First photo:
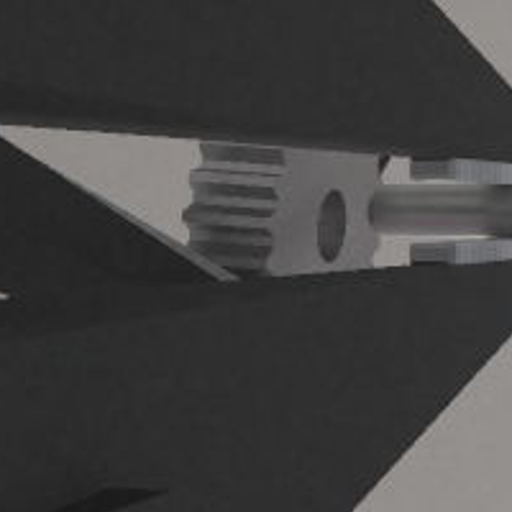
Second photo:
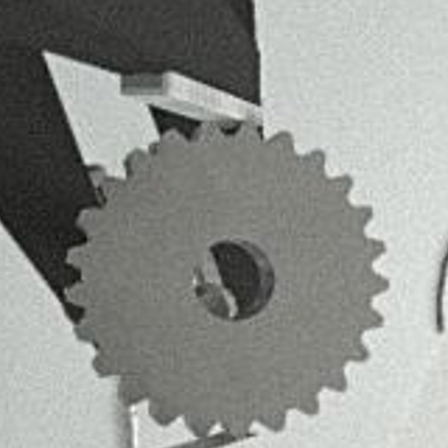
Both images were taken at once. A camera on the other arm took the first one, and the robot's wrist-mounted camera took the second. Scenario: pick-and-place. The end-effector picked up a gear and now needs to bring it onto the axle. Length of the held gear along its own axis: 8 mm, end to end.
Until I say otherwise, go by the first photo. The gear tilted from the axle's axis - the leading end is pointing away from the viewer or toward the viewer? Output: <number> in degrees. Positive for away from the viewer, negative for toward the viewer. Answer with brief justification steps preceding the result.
Leading end at (332, 226)
10 mm back along its center line: (241, 218)
If it were straight, that would be at (242, 226)
The difference has a component of 1.5 px toward the viewer
At about 4.6 px/mm, that's 1.5 / 4.6 = 0.3 mm
Its back end leans asin(0.3 / 10) = 2° that way, so its leading end points away from the viewer
So: 2
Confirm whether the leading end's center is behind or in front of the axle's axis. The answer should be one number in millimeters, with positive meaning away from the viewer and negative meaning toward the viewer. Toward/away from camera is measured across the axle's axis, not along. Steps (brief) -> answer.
The first photo: leading end at (332, 226), axle at (374, 211)
The second photo: leading end at (222, 280), axle at (211, 310)
Let g be the gap along the axis, d the offset away from the first photo's camera, and s the offset downward in the first photo
s ≈ 1.6 mm
In the first photo it looks 4.4 mm out along the axis: 0.93 g - 0.36 d = 4.4
In the second photo it looks -3.3 mm across the axis (down is positive): 0.87 d - 0.49 s = -3.3
Solving: g = 3.6 mm, d = -2.9 mm
So: -2.9
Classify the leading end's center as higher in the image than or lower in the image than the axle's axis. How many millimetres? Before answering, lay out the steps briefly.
Leading end at (332, 226), axle at (374, 211)
Gap along the axis ≈ 3.5 mm
Pushed straight on, it lands at (364, 226)
Its miss has a component of 14.7 px toward the bottom of the picture
Scale that way ≈ 9.12 px/mm
Offset = 14.7 / 9.12 = 1.6 mm
So: lower, 1.6 mm
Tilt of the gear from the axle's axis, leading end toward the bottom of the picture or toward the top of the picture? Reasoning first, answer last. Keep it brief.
Leading end at (332, 226)
10 mm back along its center line: (241, 218)
If it were straight, that would be at (242, 226)
The difference has a component of 7.2 px toward the top of the picture
At about 9.18 px/mm, that's 7.2 / 9.18 = 0.8 mm
Its back end leans asin(0.8 / 10) = 5° that way, so its leading end points toward the bottom of the picture
So: down
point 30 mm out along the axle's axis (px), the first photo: (113, 211)
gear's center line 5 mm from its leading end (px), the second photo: (229, 280)
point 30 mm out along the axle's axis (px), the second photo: (290, 319)
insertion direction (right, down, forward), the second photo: [-0.41, -0.01, 0.91]
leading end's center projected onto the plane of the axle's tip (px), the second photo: (215, 279)
